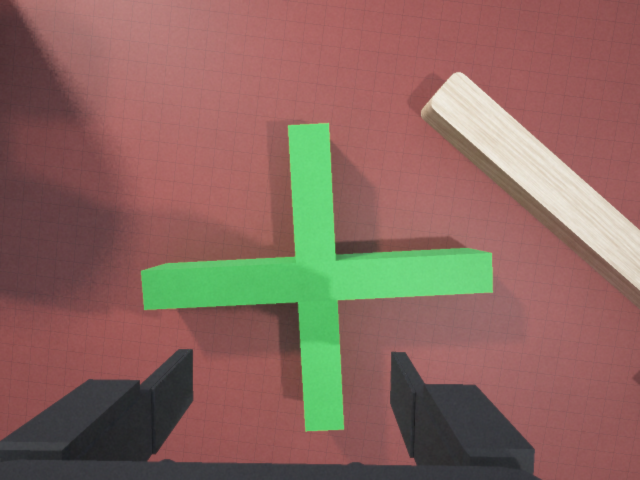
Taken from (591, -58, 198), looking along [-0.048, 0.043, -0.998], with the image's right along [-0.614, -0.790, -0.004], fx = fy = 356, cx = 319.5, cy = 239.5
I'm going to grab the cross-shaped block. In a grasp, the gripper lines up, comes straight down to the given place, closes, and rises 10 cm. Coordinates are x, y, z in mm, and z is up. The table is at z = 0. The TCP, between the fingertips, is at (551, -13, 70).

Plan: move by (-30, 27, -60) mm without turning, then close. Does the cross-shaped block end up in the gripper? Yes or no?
Yes

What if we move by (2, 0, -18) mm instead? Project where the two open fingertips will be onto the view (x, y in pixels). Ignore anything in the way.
(204, 351) and (378, 354)

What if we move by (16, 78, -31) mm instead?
(66, 417) and (223, 420)

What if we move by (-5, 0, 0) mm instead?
(201, 384) and (397, 387)

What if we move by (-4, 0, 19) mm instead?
(179, 410) and (408, 413)

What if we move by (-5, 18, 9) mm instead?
(154, 429) and (364, 432)

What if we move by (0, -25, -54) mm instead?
(267, 300) and (408, 302)

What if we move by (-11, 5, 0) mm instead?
(200, 404) and (396, 407)
